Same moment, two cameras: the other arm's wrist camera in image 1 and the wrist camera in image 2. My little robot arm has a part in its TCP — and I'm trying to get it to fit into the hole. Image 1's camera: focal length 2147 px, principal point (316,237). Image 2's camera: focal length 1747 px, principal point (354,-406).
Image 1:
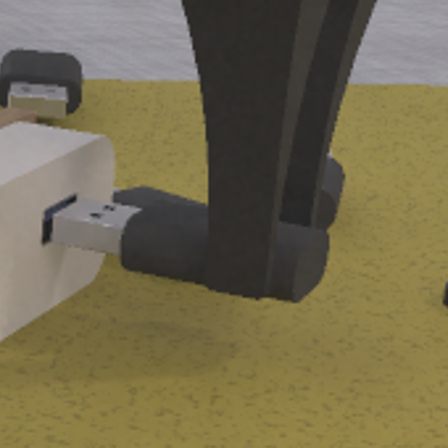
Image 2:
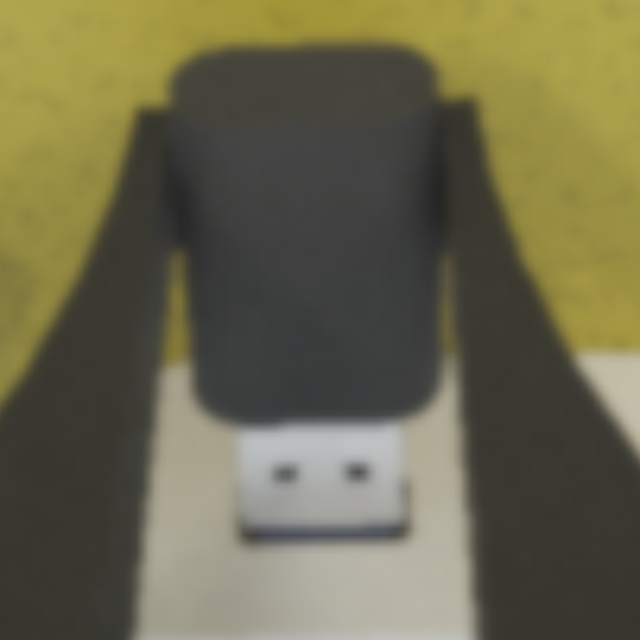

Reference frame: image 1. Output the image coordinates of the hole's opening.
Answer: (59,219)
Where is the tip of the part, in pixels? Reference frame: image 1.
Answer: (66,219)
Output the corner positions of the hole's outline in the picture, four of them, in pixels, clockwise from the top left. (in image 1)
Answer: (44,211), (76,194), (74,225), (41,244)
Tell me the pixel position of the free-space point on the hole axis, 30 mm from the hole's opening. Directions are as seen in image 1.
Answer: (246,253)
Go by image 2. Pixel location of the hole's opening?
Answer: (324,510)
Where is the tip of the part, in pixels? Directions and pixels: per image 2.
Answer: (324,501)
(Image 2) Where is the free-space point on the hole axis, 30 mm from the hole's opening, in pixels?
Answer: (310,201)
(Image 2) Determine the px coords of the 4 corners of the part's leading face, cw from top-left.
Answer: (245,478), (402,473), (404,525), (243,530)
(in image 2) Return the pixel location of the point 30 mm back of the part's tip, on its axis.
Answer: (308,187)
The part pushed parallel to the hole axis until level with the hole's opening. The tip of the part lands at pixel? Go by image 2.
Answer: (324,512)
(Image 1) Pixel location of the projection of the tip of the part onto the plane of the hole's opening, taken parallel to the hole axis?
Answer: (59,218)
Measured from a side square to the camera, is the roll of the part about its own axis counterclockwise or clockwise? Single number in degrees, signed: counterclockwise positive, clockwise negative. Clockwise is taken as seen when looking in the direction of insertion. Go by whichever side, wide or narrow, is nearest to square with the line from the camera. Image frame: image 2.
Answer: -3
